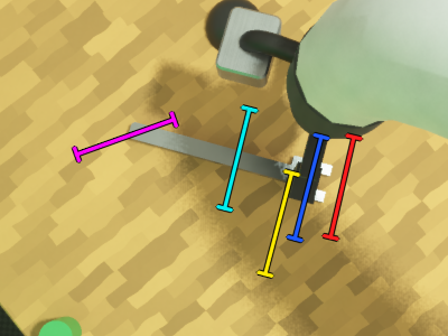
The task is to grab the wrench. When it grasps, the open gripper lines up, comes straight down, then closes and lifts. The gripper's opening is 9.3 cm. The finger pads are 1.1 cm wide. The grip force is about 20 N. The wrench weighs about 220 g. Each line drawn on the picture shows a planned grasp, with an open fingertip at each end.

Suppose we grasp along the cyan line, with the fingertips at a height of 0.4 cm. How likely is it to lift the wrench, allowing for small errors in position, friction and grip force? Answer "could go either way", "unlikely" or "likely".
likely
